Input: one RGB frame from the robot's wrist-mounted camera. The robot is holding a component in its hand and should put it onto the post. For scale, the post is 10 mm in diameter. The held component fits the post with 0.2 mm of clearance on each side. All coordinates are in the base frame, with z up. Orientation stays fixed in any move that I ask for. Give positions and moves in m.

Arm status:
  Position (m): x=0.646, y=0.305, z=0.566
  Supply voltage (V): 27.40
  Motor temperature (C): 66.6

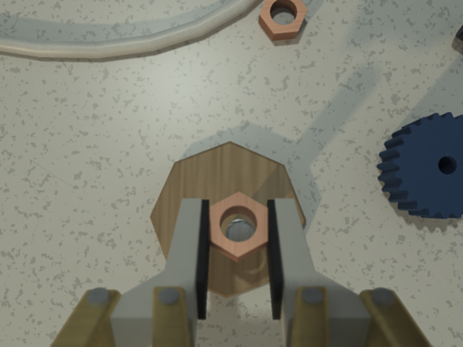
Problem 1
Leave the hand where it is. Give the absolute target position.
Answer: x=0.646, y=0.305, z=0.566
